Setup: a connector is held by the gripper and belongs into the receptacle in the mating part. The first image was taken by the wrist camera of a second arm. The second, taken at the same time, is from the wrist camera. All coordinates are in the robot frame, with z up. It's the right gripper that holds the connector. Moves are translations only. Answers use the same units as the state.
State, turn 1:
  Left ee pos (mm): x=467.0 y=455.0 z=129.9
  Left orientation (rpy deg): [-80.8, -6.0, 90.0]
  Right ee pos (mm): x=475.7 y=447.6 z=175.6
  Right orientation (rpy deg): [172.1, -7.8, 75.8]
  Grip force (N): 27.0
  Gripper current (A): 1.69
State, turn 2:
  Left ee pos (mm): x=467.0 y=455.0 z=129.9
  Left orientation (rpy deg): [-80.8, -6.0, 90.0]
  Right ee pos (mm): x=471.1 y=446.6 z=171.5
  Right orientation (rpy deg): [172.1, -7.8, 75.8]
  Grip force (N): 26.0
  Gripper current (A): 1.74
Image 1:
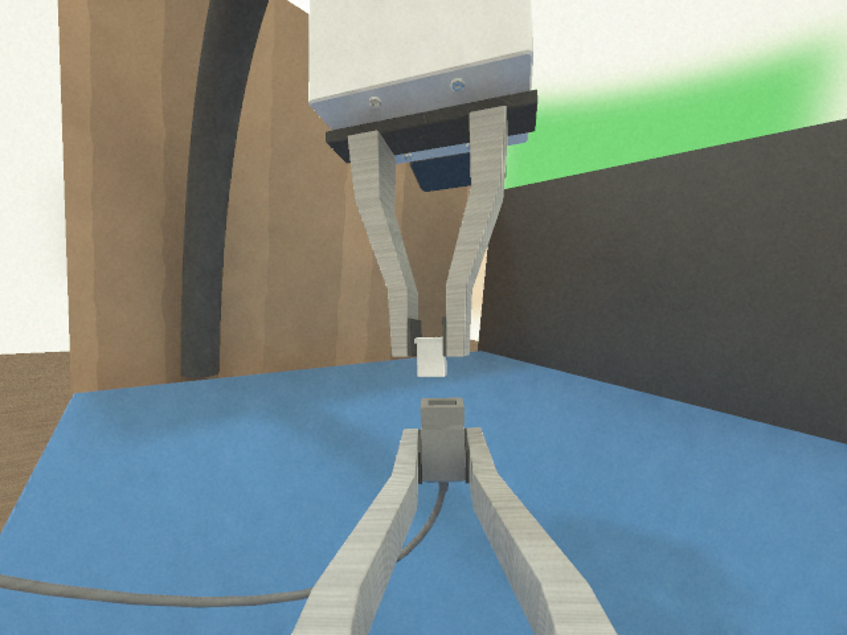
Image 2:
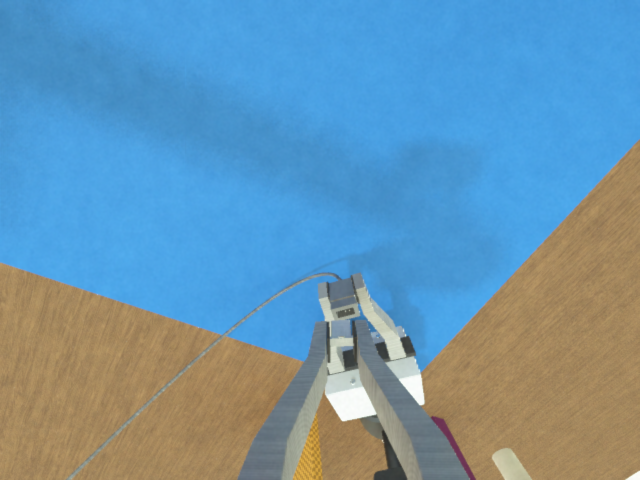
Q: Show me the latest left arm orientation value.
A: [-80.8, -6.0, 90.0]

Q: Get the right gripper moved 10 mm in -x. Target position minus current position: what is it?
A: x=-10.0 y=0.0 z=0.0

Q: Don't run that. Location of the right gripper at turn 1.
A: x=475.7 y=447.6 z=175.6
